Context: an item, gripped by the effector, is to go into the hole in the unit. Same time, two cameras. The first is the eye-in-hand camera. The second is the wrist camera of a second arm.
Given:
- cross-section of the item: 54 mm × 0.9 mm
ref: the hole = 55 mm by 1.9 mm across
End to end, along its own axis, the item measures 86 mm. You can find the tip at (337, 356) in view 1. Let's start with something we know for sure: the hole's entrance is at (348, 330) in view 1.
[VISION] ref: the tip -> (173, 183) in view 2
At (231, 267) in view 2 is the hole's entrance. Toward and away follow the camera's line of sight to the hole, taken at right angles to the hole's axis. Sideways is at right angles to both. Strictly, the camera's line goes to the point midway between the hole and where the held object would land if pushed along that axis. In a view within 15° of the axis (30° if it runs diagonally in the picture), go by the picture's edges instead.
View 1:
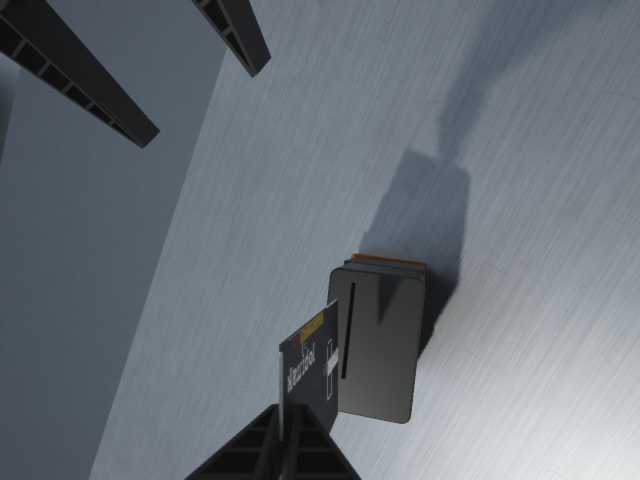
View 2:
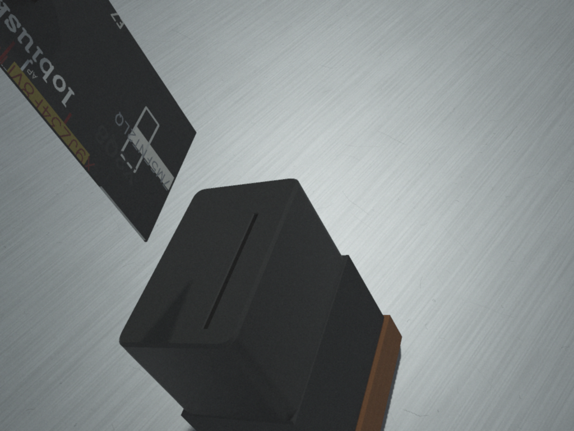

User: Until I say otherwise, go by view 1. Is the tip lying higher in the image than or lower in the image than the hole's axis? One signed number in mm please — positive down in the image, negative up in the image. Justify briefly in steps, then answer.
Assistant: Tip at (337, 356), hole at (348, 330)
Gap along the axis ≈ 42.1 mm
Pushed straight in, it lands at (350, 335)
Its miss has a component of 4.4 px down in the image
Scale that way ≈ 1.75 px/mm
Offset = 4.4 / 1.75 = 2.5 mm
Final answer: 2.5

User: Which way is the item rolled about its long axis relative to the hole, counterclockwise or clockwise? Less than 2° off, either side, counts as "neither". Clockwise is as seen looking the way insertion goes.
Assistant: Counterclockwise
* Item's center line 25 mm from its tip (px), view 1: (326, 372)
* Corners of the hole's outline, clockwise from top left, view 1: (351, 283), (355, 284), (344, 377), (341, 377)
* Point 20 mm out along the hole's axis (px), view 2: (205, 231)
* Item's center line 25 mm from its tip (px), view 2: (132, 128)
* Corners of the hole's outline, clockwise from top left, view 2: (253, 214), (257, 214), (207, 326), (203, 326)
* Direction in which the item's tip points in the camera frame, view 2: [0.42, 0.68, 0.60]
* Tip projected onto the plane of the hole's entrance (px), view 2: (230, 262)
